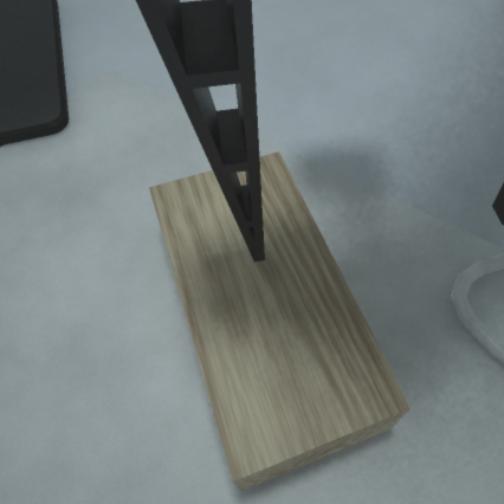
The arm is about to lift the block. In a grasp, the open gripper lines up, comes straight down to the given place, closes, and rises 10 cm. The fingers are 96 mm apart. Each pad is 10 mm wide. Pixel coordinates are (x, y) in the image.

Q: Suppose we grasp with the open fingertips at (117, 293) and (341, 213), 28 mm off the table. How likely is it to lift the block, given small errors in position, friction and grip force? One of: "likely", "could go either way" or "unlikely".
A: likely
